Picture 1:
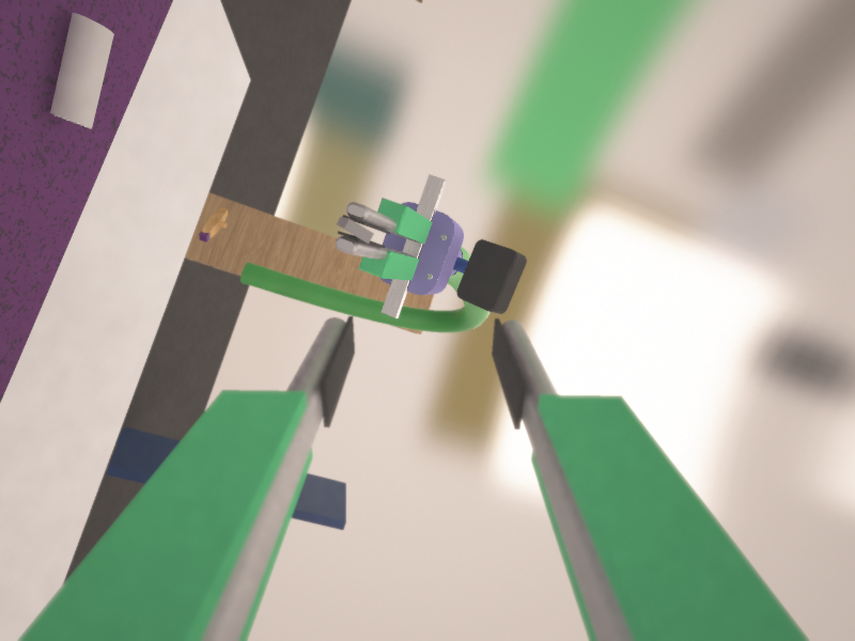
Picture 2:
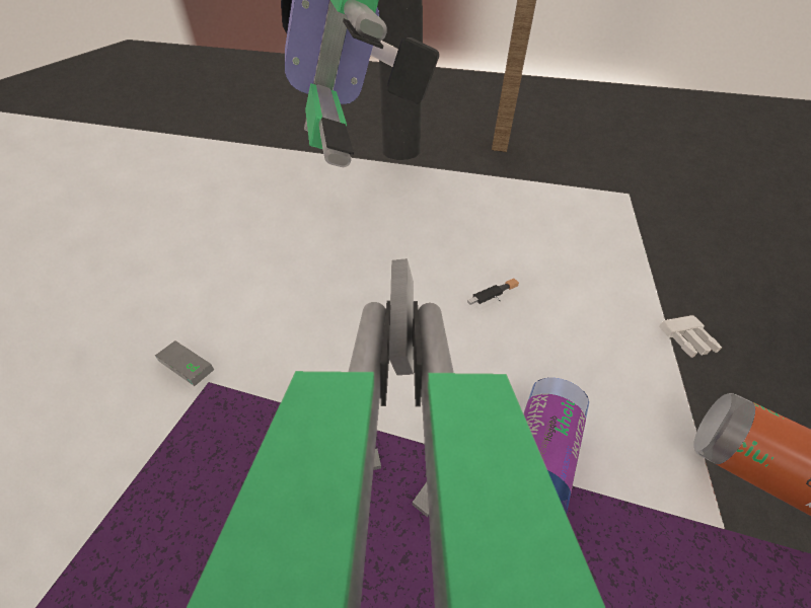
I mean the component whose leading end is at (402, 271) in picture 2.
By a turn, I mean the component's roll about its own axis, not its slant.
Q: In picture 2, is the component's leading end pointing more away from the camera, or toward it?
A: Away

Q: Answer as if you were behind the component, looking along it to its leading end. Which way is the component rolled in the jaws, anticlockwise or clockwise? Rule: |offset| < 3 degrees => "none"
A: Anticlockwise

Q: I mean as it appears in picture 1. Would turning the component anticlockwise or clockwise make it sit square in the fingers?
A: Anticlockwise

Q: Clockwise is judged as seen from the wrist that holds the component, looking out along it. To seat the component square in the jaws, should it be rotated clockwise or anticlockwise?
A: Clockwise

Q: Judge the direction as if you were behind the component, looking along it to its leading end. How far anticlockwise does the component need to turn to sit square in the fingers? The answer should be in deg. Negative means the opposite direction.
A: -11
